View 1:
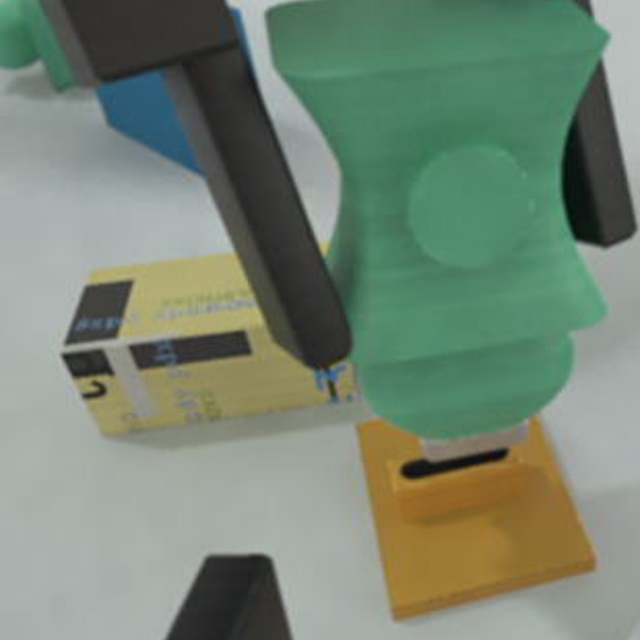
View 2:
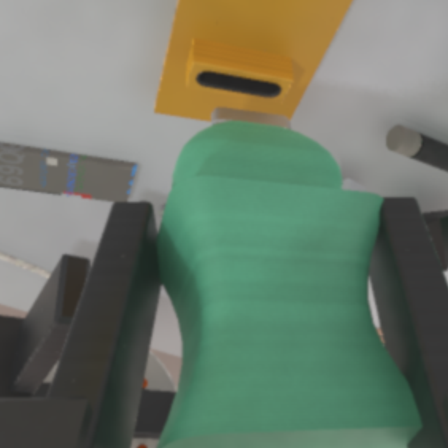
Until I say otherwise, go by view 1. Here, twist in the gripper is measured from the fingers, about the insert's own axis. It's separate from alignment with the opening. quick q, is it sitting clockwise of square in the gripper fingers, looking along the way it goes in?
yes
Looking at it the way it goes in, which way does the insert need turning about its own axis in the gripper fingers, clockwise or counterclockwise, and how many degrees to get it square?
17° counterclockwise
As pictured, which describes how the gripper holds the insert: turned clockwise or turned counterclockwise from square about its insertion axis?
It's held turned clockwise from square.
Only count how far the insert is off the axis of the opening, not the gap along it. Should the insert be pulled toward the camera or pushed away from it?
pushed
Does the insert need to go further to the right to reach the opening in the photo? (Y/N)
N
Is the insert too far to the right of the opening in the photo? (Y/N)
Y
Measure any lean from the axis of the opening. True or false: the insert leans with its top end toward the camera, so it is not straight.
False
